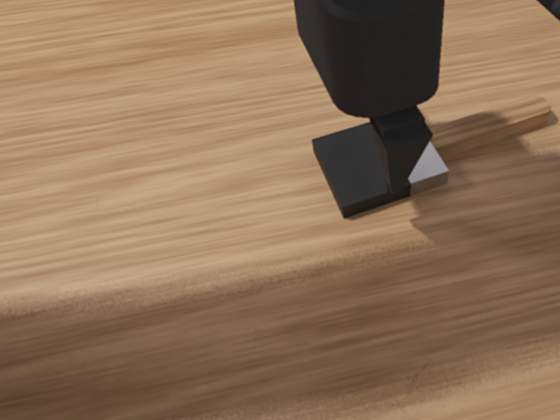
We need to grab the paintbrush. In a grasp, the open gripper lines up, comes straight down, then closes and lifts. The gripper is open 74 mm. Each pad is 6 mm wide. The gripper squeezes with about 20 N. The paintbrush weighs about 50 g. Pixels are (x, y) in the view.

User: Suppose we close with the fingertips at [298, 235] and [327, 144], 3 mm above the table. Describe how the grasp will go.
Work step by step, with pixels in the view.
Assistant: Way in: a finger hits the paintbrush at [331, 135].
Answer: A finger hits the paintbrush on the way in.
